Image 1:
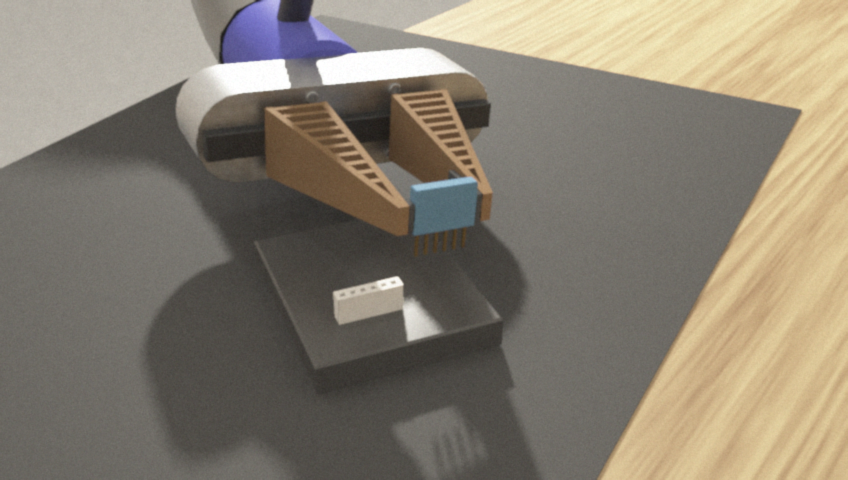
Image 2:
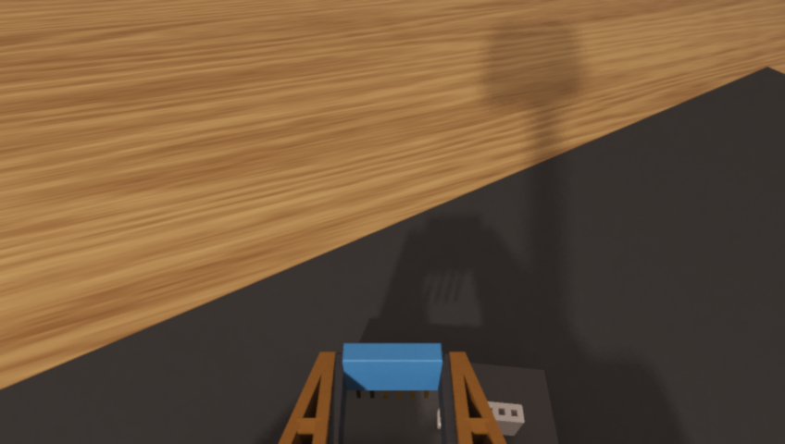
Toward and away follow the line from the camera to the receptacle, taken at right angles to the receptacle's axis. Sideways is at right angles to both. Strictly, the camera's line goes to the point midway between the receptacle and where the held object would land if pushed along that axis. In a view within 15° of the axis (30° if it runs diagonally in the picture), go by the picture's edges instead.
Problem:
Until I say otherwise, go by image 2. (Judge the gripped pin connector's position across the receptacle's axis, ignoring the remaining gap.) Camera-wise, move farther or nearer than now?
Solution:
Farther
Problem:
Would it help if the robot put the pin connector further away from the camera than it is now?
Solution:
Yes
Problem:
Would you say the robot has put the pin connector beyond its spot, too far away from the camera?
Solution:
No
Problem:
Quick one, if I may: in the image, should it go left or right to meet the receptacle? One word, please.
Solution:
right
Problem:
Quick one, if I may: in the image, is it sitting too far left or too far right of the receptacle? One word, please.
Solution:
left
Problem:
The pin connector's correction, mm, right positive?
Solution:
23.5 mm
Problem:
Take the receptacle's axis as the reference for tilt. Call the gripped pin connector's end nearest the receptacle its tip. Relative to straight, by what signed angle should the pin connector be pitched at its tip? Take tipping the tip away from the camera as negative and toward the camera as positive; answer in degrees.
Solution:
+4°
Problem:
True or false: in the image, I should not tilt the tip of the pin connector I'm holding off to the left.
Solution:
False
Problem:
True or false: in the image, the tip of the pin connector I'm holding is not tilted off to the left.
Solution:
True
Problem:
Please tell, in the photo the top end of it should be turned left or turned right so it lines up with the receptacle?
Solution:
right
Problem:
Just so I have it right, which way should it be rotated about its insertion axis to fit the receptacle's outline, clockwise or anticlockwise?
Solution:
Clockwise
